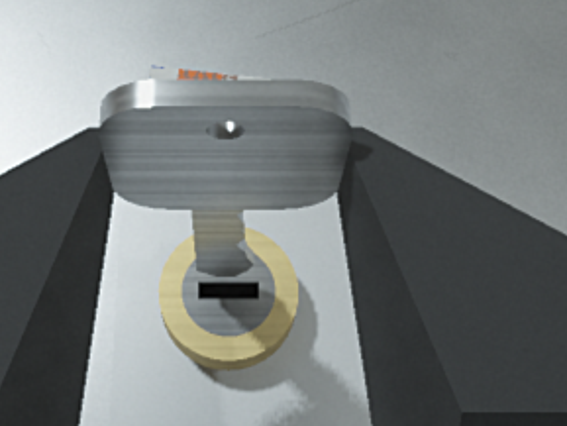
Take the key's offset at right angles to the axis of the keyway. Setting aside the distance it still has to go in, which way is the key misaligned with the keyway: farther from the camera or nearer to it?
Farther
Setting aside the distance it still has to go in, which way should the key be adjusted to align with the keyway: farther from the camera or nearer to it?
Nearer
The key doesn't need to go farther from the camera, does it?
No, it doesn't.
